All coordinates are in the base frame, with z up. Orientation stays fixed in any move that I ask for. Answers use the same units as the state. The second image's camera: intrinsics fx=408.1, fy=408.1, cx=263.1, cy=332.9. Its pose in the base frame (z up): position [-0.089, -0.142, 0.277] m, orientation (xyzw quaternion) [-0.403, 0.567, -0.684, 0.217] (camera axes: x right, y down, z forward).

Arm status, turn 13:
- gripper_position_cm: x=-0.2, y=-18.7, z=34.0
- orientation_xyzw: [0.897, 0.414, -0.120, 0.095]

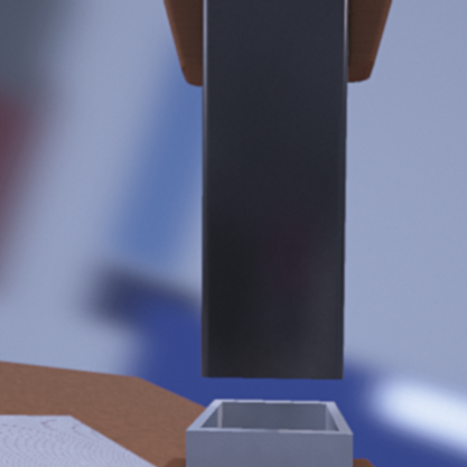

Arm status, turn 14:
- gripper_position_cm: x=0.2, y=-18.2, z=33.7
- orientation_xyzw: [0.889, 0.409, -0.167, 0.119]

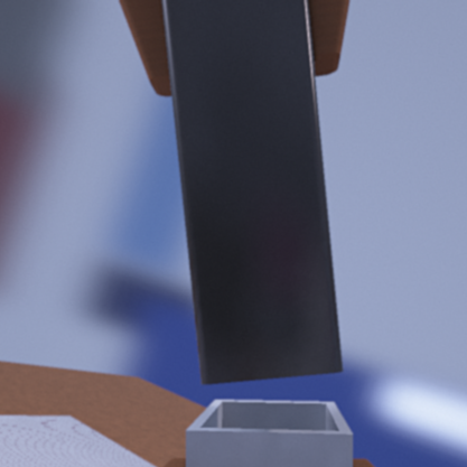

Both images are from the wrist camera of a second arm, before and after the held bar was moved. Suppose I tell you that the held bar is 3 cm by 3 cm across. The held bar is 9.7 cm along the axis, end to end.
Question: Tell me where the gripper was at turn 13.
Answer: x=-0.2, y=-18.7, z=34.0
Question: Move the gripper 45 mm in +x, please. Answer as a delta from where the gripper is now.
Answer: x=4.5, y=0.0, z=0.0
